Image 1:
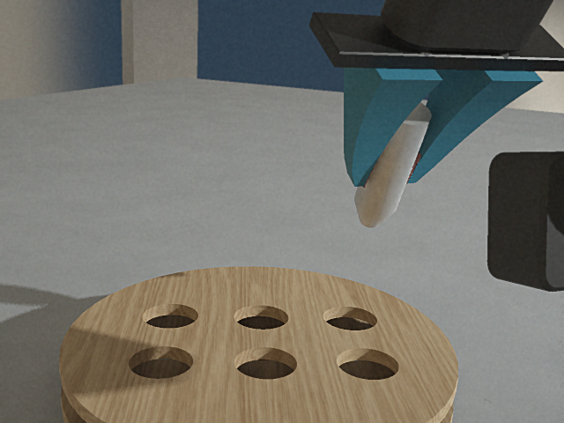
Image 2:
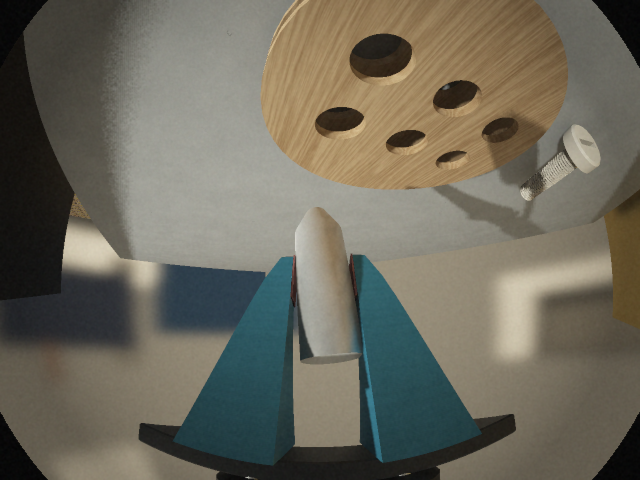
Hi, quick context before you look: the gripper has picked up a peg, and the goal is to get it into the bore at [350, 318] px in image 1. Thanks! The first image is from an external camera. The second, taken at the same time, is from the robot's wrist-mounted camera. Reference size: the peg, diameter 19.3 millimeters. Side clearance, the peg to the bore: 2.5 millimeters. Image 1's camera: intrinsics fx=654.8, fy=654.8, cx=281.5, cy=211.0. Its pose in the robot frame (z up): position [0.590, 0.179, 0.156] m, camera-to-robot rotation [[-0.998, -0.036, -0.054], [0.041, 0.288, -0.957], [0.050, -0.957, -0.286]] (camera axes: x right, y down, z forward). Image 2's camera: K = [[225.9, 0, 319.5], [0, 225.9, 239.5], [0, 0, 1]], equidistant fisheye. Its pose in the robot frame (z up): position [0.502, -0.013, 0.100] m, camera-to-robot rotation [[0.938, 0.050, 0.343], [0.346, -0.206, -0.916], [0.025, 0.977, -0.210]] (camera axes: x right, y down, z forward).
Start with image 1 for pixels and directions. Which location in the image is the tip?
[369, 220]
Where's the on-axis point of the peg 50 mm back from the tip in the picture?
[399, 132]
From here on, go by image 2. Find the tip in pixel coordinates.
[316, 214]
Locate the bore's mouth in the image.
[340, 124]
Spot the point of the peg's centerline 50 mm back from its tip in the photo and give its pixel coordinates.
[328, 326]
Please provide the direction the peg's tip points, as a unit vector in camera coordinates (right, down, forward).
[-0.09, -0.77, 0.63]
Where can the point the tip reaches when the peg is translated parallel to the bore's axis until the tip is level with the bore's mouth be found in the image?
[314, 139]
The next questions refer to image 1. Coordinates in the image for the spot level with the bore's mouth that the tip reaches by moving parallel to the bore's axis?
[361, 304]
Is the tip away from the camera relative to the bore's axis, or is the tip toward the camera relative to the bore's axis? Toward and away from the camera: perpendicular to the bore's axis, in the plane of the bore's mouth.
away
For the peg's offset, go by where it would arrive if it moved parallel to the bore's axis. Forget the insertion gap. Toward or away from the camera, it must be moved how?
Toward the camera
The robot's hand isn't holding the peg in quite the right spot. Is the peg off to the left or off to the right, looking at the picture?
It's off to the right.
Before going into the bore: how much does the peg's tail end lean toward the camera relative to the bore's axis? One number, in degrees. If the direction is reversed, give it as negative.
25
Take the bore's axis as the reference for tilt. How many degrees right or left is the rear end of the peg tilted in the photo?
10° right.
